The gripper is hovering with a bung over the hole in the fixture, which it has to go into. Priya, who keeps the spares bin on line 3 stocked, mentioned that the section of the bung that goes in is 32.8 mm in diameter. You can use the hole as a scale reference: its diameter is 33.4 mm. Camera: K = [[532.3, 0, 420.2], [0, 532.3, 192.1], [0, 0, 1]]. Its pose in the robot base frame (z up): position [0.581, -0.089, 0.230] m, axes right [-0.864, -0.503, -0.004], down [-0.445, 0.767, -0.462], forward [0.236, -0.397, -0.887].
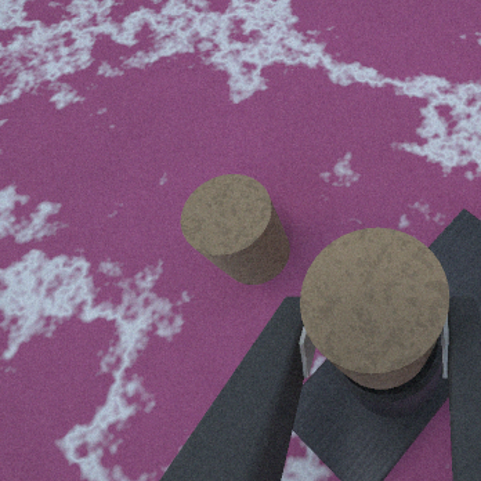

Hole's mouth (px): (386, 339)
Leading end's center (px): (382, 337)
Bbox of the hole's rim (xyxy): [334, 289, 438, 394]
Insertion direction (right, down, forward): [0.00, 0.46, 0.89]
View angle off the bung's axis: 13°
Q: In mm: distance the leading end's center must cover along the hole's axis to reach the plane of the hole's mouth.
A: Hard to tell from nearly end-on: roughly 0 to 14 mm. A look from the side would help.
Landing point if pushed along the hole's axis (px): (384, 343)
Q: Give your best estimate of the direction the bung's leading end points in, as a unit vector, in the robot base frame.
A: [0.02, 0.02, -1.00]
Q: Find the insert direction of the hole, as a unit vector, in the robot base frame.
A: [0.00, 0.00, -1.00]
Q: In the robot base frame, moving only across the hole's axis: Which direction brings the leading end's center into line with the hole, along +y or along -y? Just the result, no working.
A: -y
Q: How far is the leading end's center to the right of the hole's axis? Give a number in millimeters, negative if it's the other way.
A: -0.6
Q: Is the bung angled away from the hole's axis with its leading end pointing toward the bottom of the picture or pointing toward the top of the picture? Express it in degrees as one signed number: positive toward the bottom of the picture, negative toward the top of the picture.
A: 0
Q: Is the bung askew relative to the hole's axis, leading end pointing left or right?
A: Left
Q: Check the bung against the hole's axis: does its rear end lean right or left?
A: Right
